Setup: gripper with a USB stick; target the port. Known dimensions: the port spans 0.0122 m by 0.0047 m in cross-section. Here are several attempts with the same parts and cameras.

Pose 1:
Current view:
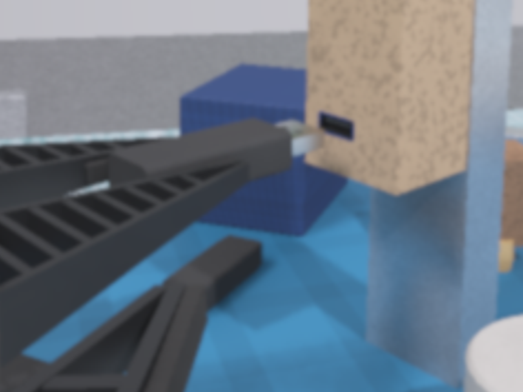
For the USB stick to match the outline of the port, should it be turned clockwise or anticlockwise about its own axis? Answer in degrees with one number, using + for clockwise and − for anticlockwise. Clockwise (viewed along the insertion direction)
0
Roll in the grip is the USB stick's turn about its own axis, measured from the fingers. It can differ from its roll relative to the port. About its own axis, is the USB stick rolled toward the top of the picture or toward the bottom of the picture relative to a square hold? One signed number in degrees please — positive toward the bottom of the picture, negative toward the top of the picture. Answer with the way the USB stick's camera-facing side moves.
0
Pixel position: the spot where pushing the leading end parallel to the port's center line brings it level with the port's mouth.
[336, 126]
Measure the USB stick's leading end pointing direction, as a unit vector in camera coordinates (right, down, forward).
[0.69, -0.09, 0.71]

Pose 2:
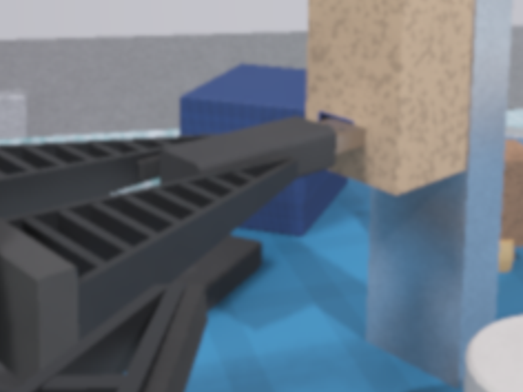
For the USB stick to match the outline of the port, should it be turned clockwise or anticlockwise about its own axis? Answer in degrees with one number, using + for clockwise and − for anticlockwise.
0
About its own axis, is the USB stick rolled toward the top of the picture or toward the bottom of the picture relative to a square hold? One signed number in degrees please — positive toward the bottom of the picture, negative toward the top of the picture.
0
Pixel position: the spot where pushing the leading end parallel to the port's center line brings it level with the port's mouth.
[350, 131]
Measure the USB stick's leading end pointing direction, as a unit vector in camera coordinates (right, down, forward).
[0.69, -0.09, 0.71]

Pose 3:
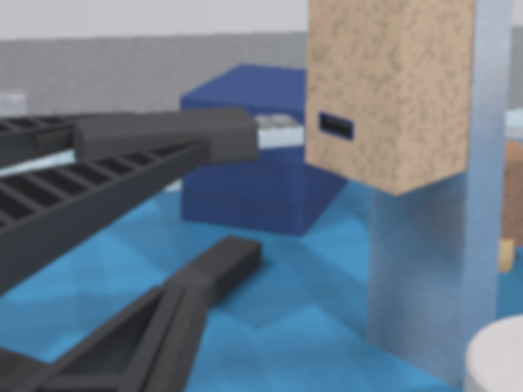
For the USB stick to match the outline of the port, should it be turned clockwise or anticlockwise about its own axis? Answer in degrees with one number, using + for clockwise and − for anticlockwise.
0
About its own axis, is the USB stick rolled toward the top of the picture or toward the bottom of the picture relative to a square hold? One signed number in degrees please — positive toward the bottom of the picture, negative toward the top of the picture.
0
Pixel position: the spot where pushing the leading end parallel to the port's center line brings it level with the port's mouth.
[335, 118]
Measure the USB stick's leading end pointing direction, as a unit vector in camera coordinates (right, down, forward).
[0.90, -0.01, 0.44]

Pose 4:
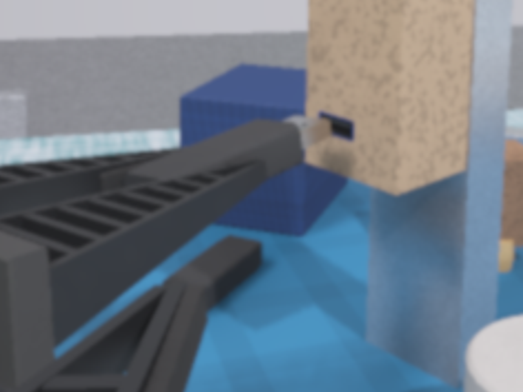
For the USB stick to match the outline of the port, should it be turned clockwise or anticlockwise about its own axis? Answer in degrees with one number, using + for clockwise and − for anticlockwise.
+7
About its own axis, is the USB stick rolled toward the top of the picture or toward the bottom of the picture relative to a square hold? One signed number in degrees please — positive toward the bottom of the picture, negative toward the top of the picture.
-1
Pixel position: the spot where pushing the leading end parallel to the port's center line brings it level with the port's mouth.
[337, 119]
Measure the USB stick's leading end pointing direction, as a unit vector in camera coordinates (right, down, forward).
[0.63, -0.19, 0.76]

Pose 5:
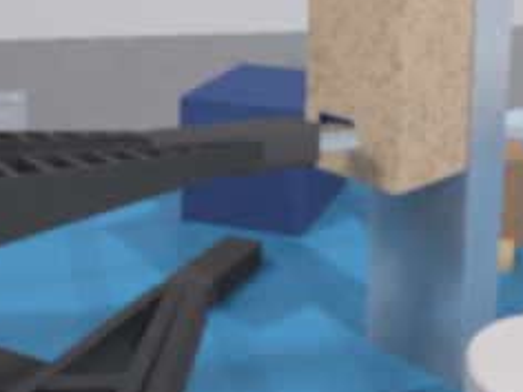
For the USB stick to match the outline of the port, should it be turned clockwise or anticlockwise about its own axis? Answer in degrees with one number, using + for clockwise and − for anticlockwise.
+9
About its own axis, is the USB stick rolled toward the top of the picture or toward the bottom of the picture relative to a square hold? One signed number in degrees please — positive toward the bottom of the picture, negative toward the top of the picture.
0
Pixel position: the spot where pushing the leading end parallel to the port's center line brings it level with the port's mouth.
[366, 129]
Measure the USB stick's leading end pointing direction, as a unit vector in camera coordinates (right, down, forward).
[0.84, -0.02, 0.55]

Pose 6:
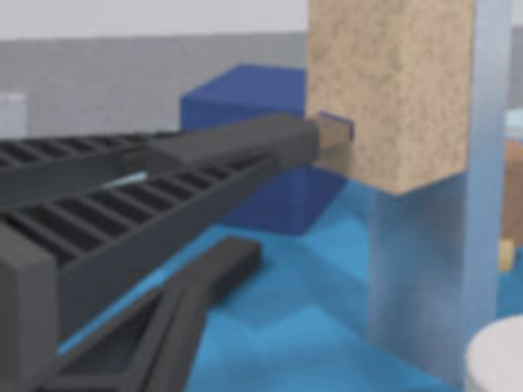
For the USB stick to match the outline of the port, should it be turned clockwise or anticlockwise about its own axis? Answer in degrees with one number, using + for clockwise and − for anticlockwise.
0
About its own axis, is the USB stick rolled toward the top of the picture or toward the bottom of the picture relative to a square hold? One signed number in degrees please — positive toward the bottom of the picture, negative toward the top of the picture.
0
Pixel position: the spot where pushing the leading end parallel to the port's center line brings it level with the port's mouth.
[335, 126]
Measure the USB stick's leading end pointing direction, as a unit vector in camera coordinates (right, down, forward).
[0.70, -0.10, 0.71]
